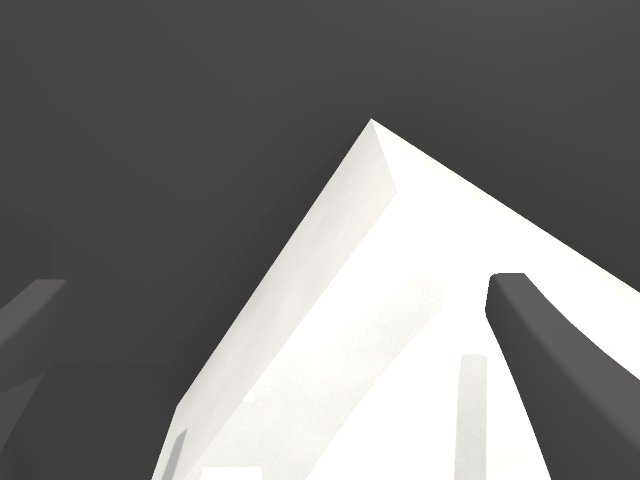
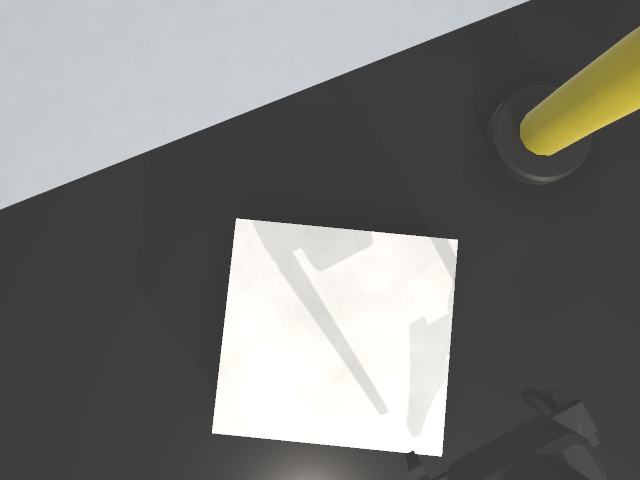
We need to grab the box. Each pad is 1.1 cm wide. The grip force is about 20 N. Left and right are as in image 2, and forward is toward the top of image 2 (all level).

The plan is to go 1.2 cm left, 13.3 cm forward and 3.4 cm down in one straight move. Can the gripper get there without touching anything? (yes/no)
no
